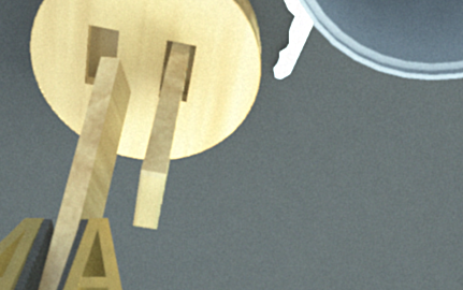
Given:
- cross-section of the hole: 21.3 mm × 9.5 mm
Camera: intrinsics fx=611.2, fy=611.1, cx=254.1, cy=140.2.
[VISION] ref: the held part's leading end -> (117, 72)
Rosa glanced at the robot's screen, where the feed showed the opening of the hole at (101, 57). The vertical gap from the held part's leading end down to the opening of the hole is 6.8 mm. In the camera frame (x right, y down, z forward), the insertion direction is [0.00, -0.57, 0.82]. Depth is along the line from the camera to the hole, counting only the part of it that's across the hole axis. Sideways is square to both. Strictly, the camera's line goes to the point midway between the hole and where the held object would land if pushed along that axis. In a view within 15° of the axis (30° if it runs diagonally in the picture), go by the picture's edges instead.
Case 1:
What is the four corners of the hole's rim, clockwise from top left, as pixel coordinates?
(88, 24), (119, 30), (113, 88), (84, 83)
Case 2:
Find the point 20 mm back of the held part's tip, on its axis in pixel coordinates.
(103, 127)
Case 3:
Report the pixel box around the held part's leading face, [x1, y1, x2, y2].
[104, 56, 128, 87]
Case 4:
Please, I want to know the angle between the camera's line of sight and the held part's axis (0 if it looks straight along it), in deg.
56
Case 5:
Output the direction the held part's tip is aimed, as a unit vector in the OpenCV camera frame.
[0.09, -0.86, 0.50]
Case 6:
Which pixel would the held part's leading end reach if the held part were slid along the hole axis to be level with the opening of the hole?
(121, 62)
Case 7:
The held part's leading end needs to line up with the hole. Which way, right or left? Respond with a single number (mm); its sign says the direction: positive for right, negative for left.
-6.2
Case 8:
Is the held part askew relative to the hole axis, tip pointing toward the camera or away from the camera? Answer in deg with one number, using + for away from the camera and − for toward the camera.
-25
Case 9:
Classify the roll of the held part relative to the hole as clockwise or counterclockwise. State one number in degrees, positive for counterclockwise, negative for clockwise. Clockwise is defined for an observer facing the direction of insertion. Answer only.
12
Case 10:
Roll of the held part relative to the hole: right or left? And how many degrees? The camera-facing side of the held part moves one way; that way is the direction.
12° left
